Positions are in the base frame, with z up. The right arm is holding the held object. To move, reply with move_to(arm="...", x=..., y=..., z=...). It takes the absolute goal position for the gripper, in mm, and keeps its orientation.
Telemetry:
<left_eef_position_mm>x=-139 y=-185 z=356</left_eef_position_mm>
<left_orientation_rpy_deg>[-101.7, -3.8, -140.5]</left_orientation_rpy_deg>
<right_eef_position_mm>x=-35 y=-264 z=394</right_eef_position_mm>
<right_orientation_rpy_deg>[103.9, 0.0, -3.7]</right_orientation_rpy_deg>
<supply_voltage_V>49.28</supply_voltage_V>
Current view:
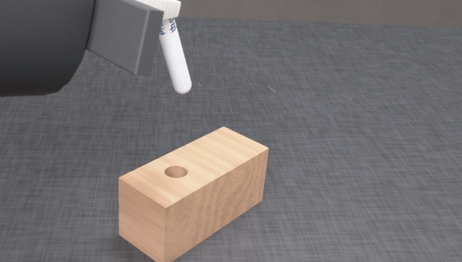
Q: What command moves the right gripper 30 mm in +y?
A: move_to(arm="right", x=-35, y=-234, z=394)
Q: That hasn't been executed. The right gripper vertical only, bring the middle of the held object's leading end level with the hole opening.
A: move_to(arm="right", x=-35, y=-264, z=350)
